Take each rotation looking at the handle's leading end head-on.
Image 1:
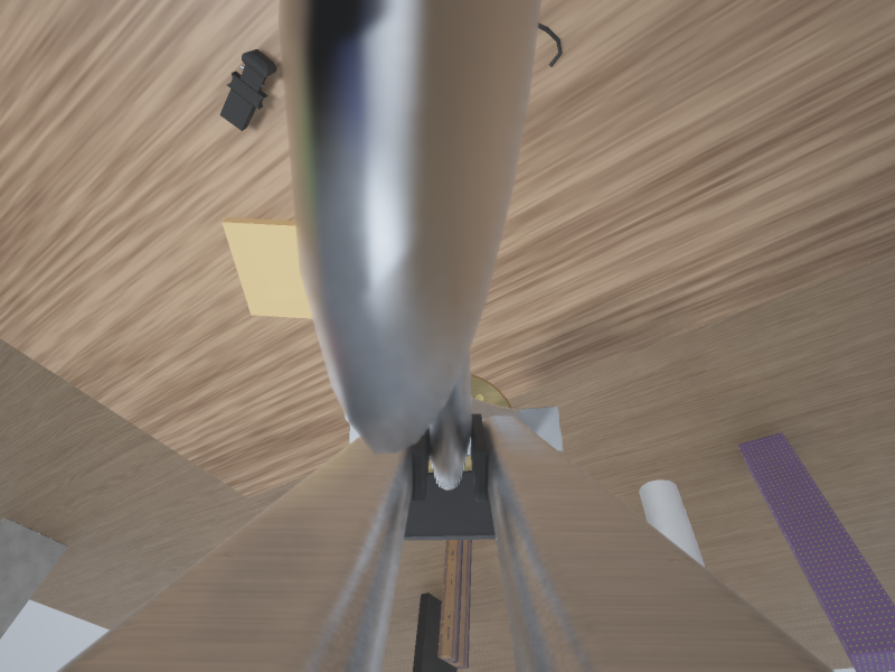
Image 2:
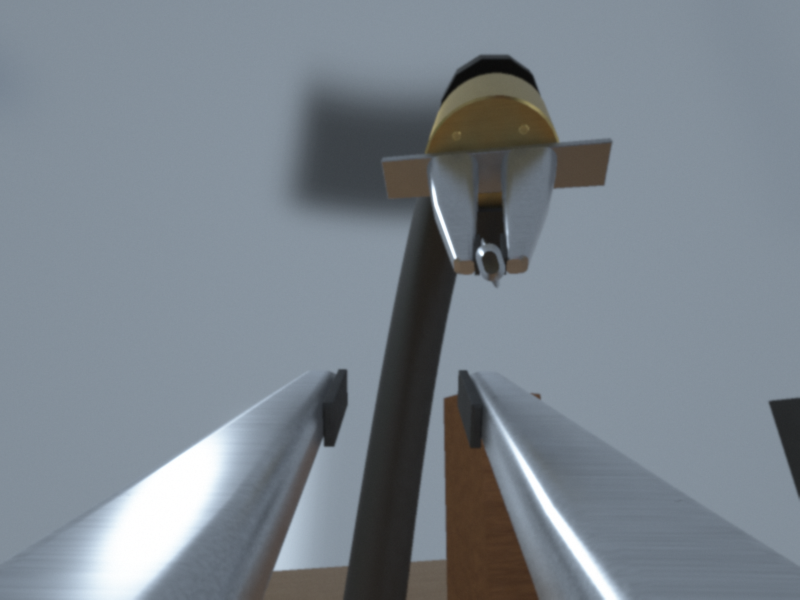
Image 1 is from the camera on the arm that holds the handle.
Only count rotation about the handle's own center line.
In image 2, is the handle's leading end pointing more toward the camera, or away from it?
toward

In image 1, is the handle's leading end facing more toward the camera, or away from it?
away

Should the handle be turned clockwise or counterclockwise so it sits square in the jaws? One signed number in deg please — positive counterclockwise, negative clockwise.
-16
